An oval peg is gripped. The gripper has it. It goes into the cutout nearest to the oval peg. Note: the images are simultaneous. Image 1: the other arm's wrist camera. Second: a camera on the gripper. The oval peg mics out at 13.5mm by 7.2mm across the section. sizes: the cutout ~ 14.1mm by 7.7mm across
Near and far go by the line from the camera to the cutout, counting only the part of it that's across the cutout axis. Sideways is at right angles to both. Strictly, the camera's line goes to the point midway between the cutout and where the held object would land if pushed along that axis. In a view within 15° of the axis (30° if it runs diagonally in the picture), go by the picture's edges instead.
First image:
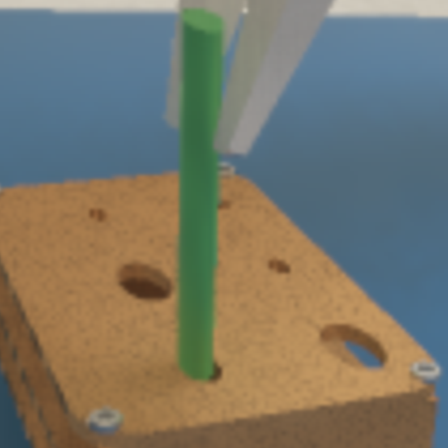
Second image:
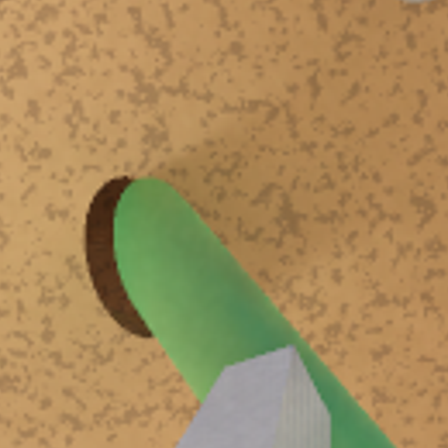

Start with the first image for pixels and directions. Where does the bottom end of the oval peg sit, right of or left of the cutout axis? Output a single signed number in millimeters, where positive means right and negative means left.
-1.9
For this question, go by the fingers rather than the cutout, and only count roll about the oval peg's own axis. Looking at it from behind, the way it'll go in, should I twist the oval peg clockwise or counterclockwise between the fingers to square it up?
counterclockwise
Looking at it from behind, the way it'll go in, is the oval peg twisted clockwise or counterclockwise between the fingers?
clockwise
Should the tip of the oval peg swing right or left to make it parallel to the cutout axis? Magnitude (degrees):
0.4° right
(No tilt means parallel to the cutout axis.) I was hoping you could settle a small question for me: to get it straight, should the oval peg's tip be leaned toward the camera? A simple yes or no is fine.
Yes
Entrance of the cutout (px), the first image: (202, 367)
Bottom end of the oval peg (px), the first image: (194, 364)
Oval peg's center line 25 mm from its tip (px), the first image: (196, 265)
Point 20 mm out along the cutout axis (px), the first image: (204, 285)
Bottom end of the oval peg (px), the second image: (162, 257)
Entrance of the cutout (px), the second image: (136, 257)
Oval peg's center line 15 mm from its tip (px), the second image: (206, 314)
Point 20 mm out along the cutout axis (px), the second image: (192, 362)
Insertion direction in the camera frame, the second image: [-0.32, -0.32, 0.89]
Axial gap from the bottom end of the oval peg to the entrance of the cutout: 0.8 mm
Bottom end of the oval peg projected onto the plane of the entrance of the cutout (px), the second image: (160, 253)
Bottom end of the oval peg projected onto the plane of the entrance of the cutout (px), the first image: (194, 367)
